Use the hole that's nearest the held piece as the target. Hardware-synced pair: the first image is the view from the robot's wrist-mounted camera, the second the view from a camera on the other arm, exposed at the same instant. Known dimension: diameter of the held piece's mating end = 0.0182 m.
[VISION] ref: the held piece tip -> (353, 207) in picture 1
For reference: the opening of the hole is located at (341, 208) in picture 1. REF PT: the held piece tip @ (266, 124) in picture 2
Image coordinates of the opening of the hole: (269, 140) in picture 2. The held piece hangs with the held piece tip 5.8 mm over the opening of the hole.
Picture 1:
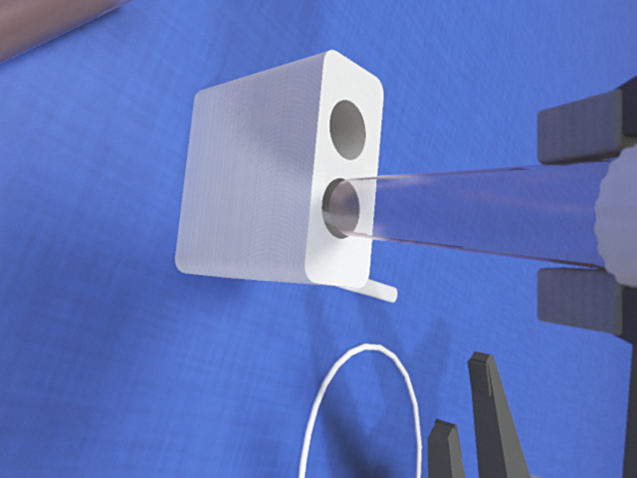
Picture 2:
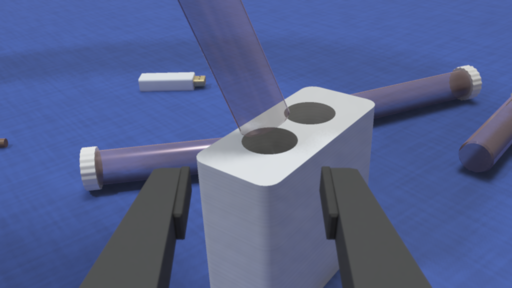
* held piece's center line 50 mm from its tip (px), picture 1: (465, 210)
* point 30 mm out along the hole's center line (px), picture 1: (424, 204)
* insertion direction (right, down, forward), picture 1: [-0.75, 0.00, 0.66]
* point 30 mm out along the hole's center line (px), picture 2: (267, 57)
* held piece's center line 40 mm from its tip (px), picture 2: (216, 14)
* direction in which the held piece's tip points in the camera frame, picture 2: [0.40, 0.85, 0.34]
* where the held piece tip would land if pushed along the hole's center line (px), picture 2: (266, 139)
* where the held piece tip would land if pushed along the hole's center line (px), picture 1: (339, 207)
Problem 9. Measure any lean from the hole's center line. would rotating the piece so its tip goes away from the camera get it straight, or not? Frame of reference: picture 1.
no
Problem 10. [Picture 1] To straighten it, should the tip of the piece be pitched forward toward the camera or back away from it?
The tip should be pitched forward toward the camera.
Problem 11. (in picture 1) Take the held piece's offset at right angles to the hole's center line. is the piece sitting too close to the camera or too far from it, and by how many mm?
too close to the camera, 1.3 mm
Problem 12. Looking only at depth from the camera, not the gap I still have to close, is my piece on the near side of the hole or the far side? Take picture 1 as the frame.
It's on the near side.
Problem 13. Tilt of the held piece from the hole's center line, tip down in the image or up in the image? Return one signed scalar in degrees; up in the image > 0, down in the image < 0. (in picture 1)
2
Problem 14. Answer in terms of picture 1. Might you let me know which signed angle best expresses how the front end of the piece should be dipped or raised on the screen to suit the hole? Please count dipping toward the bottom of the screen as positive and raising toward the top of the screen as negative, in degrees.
+2°
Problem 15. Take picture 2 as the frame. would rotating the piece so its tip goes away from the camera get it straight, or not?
yes
